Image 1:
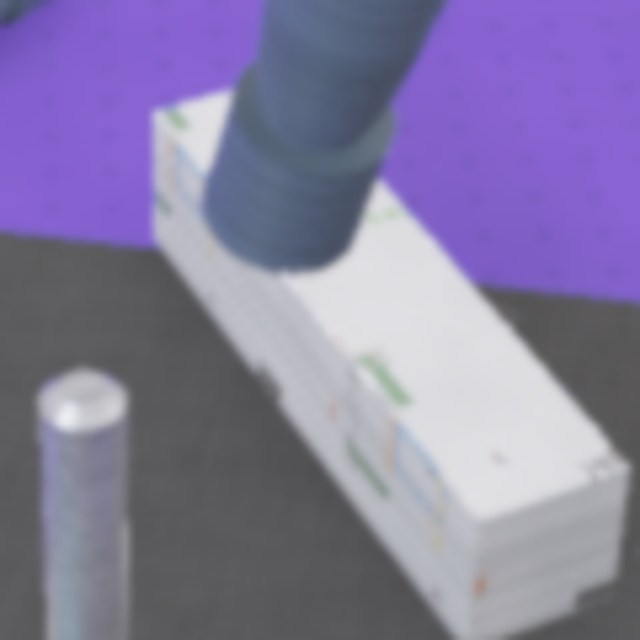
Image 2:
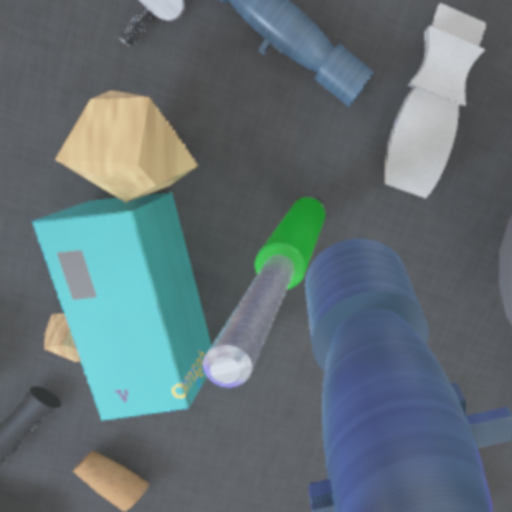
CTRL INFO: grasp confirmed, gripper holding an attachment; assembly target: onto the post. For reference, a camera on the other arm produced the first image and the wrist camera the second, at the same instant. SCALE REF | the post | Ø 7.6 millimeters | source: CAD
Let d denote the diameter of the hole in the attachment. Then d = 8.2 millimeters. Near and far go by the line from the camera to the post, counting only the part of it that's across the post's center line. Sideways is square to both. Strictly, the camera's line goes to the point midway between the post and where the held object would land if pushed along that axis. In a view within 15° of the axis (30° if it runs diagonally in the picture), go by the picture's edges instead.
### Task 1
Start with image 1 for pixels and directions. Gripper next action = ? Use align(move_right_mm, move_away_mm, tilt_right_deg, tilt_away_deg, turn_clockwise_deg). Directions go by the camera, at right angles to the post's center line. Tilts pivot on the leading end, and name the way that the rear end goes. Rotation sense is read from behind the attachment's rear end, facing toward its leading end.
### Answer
align(-17.9, -19.7, -11, 12, 0)
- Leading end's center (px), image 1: (280, 213)
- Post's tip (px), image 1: (82, 388)
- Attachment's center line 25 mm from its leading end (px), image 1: (340, 34)
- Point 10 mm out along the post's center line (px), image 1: (80, 301)
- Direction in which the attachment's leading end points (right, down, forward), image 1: [-0.23, 0.65, 0.72]
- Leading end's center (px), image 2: (357, 283)
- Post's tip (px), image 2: (225, 370)
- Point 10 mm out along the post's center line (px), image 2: (209, 400)
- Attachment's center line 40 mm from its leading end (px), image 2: (411, 493)
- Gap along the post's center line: 4.2 mm
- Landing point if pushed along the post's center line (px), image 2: (357, 275)
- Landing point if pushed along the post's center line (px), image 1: (279, 248)
